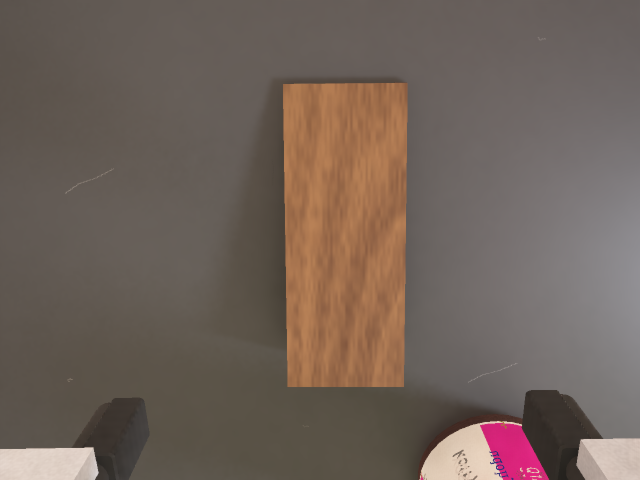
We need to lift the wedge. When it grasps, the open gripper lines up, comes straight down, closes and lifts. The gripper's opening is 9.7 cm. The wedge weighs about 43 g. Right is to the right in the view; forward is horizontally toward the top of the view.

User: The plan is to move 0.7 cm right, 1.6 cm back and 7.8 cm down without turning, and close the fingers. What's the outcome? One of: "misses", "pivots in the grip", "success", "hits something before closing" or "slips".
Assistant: success

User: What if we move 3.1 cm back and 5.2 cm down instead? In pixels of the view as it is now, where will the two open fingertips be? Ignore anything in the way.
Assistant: (201, 397) and (462, 392)
